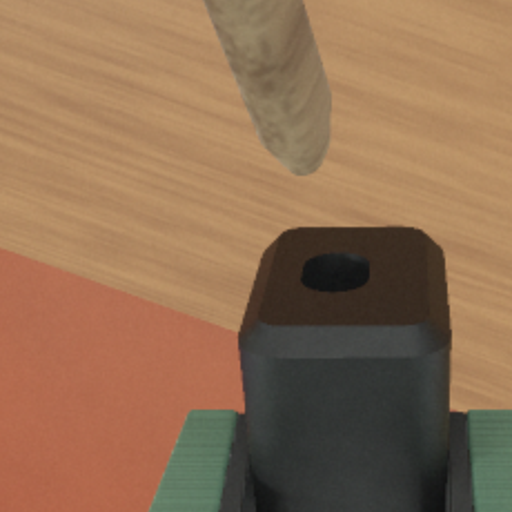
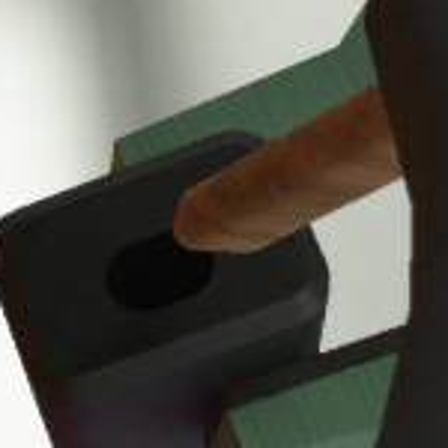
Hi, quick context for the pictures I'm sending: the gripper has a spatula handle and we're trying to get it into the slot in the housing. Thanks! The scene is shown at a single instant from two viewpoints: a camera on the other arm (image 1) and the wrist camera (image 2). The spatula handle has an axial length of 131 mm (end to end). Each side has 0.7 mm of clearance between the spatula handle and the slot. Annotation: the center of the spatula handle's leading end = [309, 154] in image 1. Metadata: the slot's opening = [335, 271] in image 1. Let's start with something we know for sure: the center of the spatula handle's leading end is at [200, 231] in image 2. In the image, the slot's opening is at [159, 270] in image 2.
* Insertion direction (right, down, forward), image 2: [0.13, 0.36, 0.92]
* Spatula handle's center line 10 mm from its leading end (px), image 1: [272, 49]
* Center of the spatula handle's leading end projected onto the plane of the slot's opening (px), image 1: [316, 285]
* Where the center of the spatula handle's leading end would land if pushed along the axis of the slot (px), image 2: [201, 274]
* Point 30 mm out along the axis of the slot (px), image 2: [148, 146]
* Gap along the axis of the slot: 11.4 mm
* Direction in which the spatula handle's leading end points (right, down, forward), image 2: [-0.35, 0.30, 0.89]
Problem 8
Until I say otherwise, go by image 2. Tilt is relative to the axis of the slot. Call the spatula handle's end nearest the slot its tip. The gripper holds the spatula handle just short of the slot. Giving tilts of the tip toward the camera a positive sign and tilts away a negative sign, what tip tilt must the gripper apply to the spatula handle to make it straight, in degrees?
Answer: +3°
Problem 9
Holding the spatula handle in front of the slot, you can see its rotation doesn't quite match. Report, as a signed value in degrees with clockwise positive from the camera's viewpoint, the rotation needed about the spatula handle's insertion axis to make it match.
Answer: -19 degrees
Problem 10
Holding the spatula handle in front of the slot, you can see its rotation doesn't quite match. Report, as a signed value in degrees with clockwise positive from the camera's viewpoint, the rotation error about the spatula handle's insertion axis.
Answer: +19 degrees
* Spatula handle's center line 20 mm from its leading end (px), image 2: [333, 160]
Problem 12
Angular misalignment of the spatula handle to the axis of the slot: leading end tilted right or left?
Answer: Left
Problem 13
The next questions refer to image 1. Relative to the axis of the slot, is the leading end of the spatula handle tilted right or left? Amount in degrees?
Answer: Right, 13 deg
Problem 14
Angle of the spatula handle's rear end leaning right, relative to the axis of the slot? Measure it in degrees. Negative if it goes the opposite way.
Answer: -13
